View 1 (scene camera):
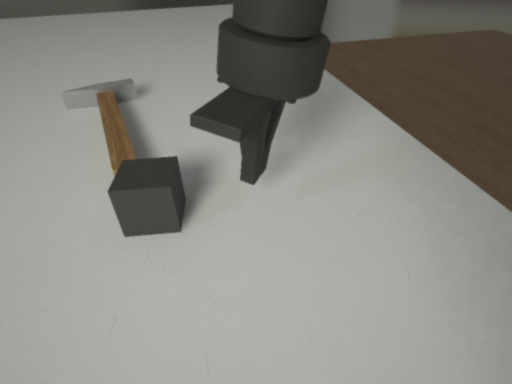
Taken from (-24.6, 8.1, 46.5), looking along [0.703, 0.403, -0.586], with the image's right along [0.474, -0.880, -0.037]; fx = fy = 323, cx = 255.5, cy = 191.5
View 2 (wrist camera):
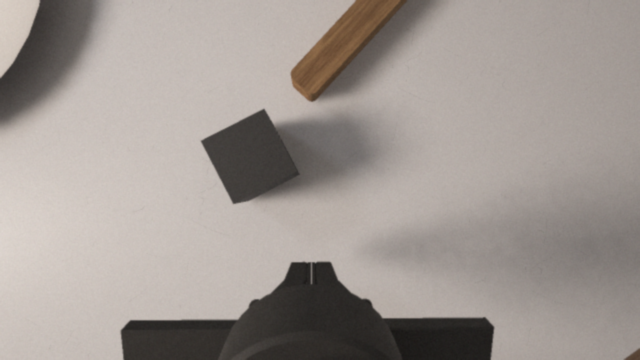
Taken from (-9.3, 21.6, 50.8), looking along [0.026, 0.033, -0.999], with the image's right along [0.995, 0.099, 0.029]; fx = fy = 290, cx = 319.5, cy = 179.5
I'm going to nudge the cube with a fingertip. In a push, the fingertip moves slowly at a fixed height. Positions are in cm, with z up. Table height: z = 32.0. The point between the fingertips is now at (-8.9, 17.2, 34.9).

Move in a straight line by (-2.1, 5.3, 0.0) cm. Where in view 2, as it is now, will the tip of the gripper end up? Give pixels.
(282, 170)

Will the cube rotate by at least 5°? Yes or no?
Yes

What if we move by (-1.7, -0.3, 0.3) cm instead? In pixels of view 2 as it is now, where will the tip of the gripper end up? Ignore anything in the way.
(279, 275)

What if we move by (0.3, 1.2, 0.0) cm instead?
(318, 248)

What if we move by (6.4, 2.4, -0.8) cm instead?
(425, 235)

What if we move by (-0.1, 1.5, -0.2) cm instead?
(312, 242)
